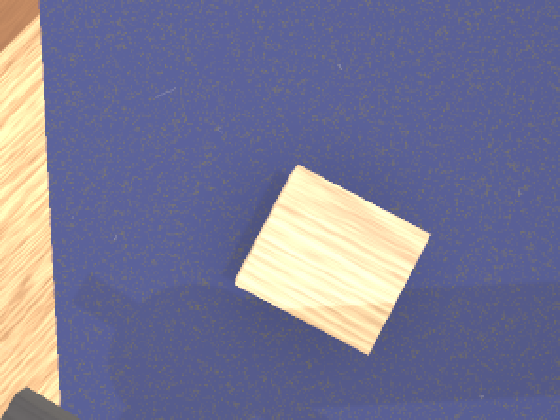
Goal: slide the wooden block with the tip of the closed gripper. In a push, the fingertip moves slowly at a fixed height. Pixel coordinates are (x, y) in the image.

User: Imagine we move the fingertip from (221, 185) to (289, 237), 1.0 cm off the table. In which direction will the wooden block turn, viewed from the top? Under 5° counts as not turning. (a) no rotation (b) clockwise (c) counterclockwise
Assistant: a
